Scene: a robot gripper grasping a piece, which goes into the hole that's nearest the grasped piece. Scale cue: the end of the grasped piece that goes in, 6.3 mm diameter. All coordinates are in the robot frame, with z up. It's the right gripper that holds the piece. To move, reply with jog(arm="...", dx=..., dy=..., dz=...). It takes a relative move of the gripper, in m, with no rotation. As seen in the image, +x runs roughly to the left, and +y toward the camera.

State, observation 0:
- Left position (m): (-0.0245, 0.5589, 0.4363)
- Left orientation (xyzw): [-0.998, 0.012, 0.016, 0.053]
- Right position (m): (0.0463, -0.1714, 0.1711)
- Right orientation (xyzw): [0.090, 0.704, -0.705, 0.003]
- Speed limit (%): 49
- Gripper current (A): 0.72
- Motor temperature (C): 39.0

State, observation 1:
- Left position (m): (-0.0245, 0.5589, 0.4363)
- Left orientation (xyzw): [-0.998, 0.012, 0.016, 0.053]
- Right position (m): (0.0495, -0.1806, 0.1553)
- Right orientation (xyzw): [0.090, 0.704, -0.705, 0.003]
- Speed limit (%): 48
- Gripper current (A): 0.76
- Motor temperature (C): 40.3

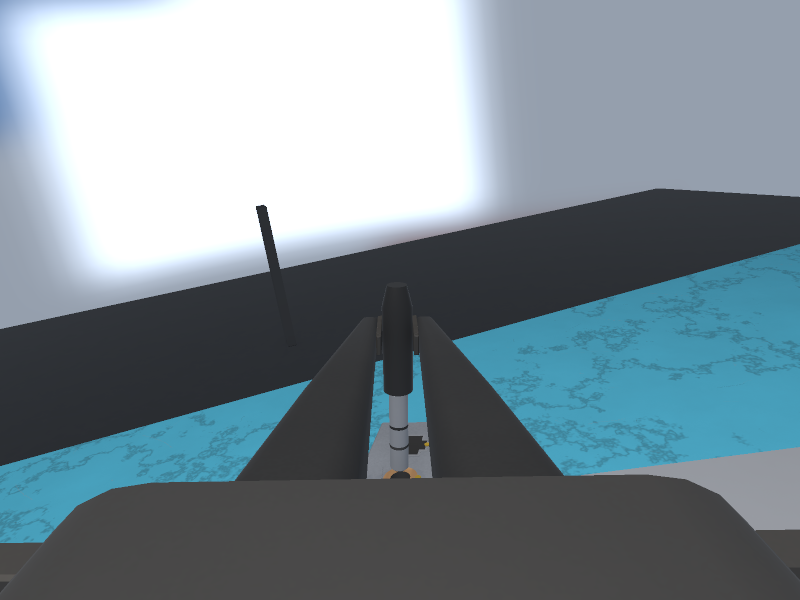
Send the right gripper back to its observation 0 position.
jog(arm="right", dx=-0.0032, dy=0.0092, dz=0.0158)

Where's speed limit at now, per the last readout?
48%

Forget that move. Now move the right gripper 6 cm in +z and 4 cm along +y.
jog(arm="right", dx=0.0000, dy=0.0400, dz=0.0600)

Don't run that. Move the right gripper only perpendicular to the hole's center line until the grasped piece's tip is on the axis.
jog(arm="right", dx=0.0004, dy=0.0027, dz=0.0000)
